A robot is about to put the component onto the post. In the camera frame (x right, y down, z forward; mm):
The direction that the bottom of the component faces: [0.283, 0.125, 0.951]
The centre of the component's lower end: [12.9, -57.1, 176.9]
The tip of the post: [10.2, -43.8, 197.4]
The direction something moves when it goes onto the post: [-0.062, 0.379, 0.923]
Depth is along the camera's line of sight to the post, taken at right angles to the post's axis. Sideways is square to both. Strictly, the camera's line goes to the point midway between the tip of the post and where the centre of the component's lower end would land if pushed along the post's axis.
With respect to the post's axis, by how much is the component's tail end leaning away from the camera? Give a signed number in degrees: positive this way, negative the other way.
-18
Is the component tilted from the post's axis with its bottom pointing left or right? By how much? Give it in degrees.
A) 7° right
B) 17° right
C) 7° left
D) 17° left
B
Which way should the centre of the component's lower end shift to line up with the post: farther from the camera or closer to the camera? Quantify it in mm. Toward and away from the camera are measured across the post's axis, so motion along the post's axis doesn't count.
5 mm closer
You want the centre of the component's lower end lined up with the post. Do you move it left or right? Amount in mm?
0 mm
